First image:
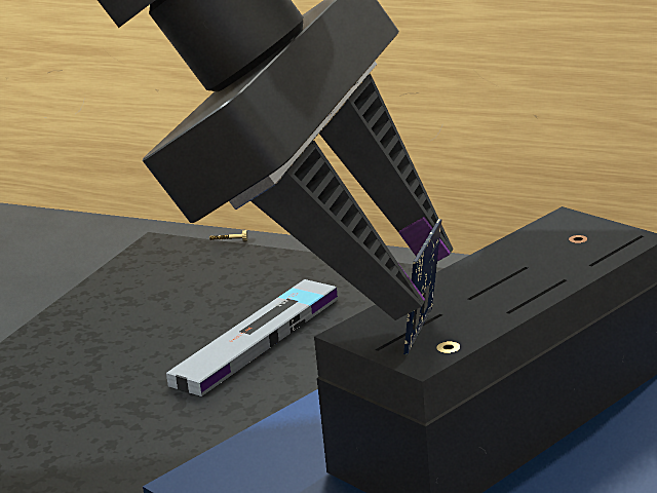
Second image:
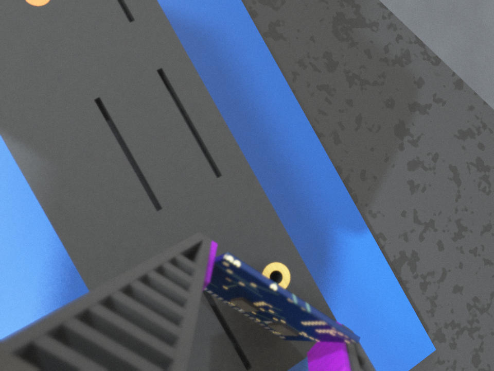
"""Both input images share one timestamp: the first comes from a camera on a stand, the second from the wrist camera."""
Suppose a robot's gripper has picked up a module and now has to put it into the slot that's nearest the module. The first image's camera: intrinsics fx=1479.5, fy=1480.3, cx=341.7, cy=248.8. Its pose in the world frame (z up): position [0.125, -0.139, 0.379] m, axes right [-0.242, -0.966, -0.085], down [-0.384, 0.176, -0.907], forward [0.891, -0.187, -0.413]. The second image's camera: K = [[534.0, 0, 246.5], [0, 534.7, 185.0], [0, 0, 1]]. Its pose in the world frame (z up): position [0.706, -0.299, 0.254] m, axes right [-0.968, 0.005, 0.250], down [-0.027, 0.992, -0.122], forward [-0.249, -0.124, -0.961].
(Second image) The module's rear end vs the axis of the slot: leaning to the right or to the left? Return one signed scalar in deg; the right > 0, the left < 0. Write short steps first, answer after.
Leading end at [234, 306]
30 mm back along its center line: [271, 301]
If it were straight, that would be at [260, 316]
The difference has a component of 11.7 px to the right
At about 3.59 px/mm, that's 11.7 / 3.59 = 3.3 mm
Its rear end leans asin(3.3 / 30) = 6° that way, so its leading end points to the left
Answer: 6

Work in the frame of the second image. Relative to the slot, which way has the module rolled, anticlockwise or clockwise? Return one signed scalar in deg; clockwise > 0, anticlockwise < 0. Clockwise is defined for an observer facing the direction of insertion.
-28

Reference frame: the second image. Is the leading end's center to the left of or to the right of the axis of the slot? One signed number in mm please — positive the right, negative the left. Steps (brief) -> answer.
Leading end at [234, 306], slot at [218, 314]
Gap along the axis ≈ 2.2 mm
Pushed straight in, it lands at [233, 305]
Its miss has a component of 14.5 px to the right
Scale that way ≈ 3.04 px/mm
Offset = 14.5 / 3.04 = 4.8 mm
Answer: 4.8

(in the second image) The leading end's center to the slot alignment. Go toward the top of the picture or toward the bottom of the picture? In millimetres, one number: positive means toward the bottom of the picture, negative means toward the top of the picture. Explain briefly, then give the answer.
Leading end at [234, 306], slot at [218, 314]
Gap along the axis ≈ 2.2 mm
Pushed straight in, it lands at [233, 305]
Its miss has a component of 8.2 px toward the top of the picture
Scale that way ≈ 3.17 px/mm
Offset = 8.2 / 3.17 = 2.6 mm
Answer: 2.6

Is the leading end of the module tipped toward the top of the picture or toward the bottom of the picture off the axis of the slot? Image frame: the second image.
down
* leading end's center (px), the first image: [418, 331]
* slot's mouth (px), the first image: [409, 332]
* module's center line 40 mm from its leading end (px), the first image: [426, 249]
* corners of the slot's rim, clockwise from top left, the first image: [374, 349], [439, 313], [443, 315], [377, 351]
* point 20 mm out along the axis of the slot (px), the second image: [232, 321]
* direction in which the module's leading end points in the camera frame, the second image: [-0.35, 0.24, 0.90]
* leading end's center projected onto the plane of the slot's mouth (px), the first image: [418, 335]

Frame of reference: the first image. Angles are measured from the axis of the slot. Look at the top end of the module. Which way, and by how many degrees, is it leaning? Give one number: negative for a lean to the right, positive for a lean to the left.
-9°

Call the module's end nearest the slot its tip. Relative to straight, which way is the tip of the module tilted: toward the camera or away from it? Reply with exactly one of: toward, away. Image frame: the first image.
away

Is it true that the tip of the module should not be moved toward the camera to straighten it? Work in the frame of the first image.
No
